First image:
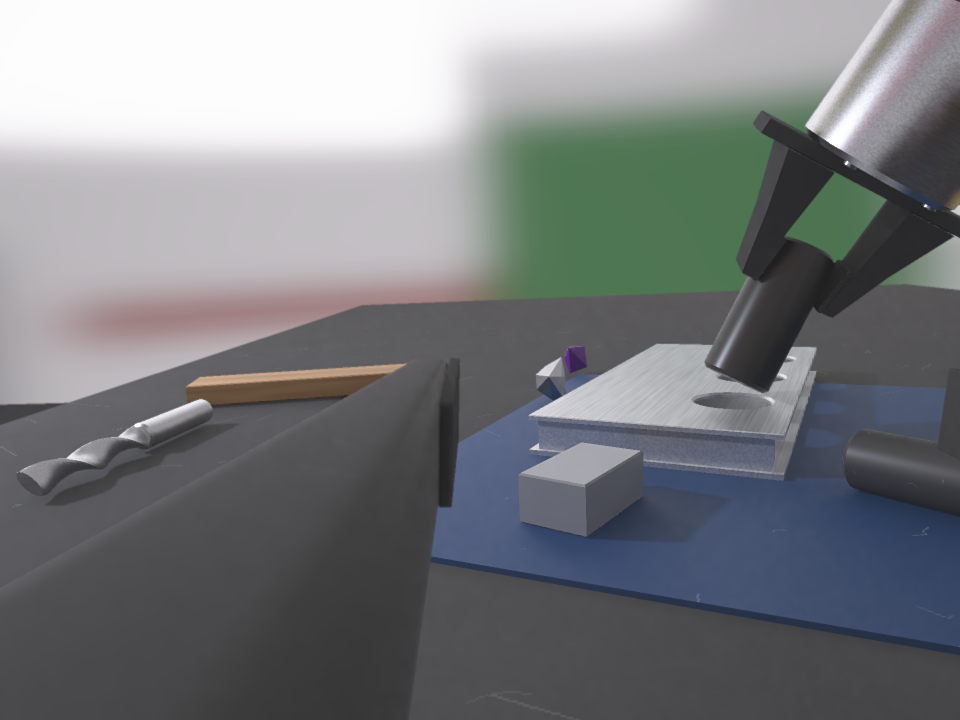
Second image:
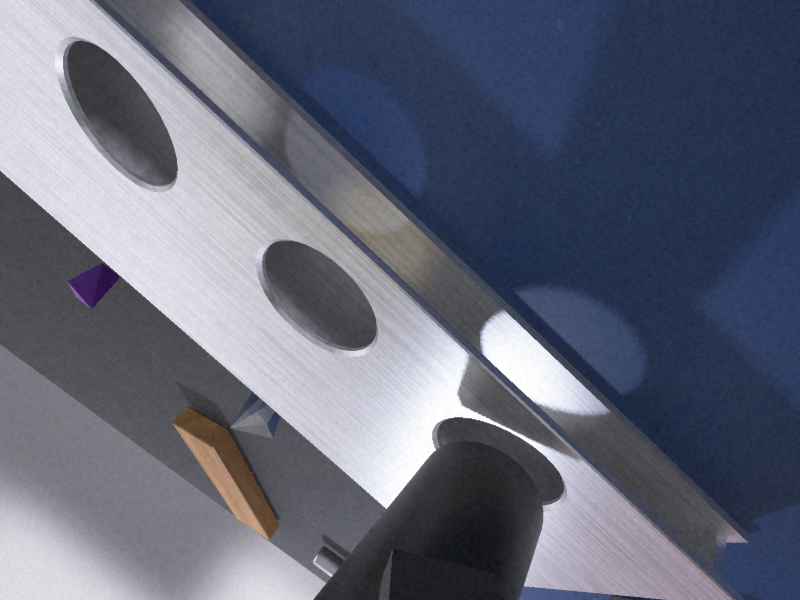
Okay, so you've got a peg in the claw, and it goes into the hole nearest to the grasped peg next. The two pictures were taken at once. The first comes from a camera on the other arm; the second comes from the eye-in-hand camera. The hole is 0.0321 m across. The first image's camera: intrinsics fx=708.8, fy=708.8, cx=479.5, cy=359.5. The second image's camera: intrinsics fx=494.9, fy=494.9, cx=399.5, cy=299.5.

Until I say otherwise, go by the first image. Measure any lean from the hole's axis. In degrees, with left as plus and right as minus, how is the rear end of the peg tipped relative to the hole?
-25°

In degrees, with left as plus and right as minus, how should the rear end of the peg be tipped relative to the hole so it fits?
+25°

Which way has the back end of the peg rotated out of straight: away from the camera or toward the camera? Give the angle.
Away from the camera, 13°

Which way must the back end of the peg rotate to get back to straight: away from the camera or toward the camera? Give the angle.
Toward the camera, 13°
